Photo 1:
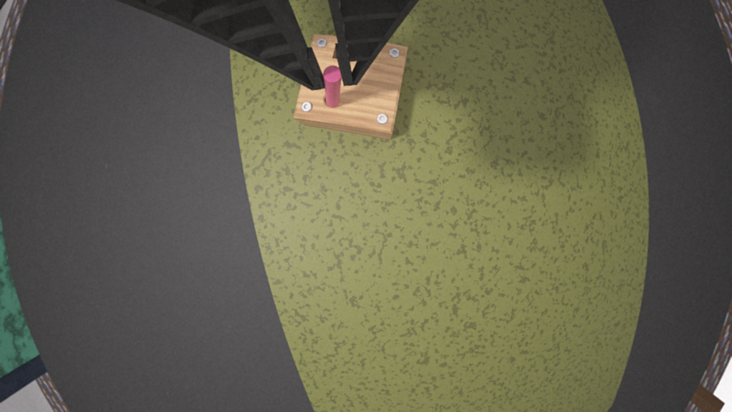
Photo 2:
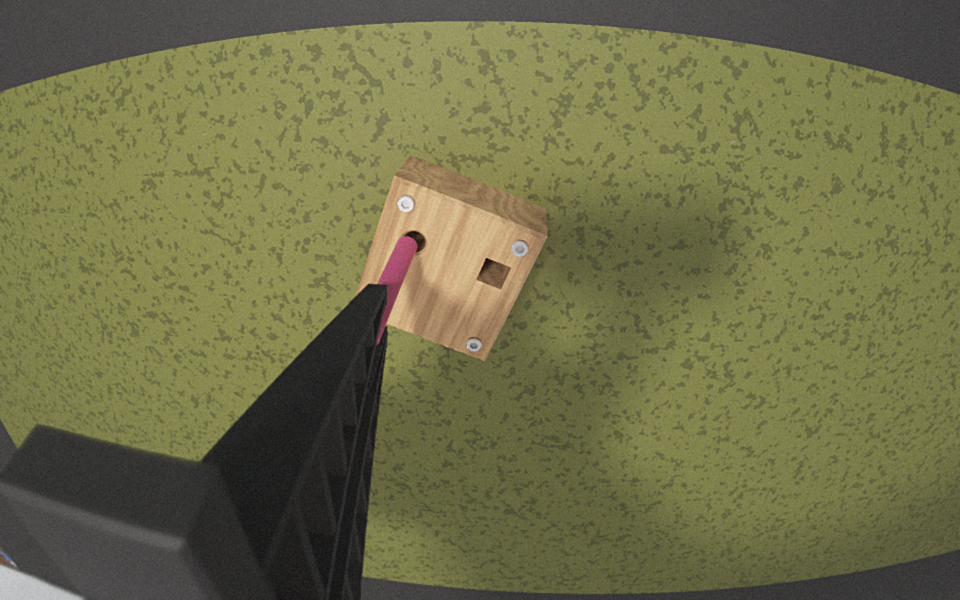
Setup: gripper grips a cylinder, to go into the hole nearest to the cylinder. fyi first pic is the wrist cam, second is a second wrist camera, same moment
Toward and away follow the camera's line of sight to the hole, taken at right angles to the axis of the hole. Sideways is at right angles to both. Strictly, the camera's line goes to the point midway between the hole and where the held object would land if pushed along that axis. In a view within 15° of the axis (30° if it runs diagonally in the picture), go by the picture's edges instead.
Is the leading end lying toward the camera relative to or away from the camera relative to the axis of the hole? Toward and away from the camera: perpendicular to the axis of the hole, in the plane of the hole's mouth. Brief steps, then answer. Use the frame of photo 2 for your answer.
Photo 2: leading end at [407, 244], hole at [413, 242]
Photo 1: leading end at [332, 101], hole at [331, 98]
Let g be the gap along the axis, d the offset away from photo 2's camera, and s the offset to the right in photo 2
s ≈ -1.3 mm
In photo 2 it looks 1.2 mm out along the axis: 0.46 g + 0.89 d + 0.01 s = 1.2
In photo 1 it looks -1.5 mm out along the axis: 0.31 g - 0.68 d + 0.66 s = -1.5
Solving: g = 0.4 mm, d = 1.1 mm
Answer: Away
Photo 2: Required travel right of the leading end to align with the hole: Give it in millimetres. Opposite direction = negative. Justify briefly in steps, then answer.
Leading end at [407, 244], hole at [413, 242]
Gap along the axis ≈ 0.5 mm
Pushed straight in, it lands at [407, 243]
Its miss has a component of 4.9 px left
Scale that way ≈ 3.71 px/mm
Offset = 4.9 / 3.71 = 1.3 mm
Answer: 1.3
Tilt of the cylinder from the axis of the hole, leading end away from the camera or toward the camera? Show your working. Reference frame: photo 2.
If it were straight, the cylinder would be seen about 28° from end-on
It's seen about 36° from end-on
Its back end leans 36 - 28 = 8° away from the camera, so its leading end points toward the camera
Answer: Toward
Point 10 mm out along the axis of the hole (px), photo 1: [327, 92]
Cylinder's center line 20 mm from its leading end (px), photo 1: [332, 89]
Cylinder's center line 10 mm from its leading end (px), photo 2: [397, 265]
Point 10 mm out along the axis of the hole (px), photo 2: [405, 259]
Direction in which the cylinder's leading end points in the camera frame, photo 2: [0.12, -0.61, 0.78]
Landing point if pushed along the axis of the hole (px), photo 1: [332, 102]
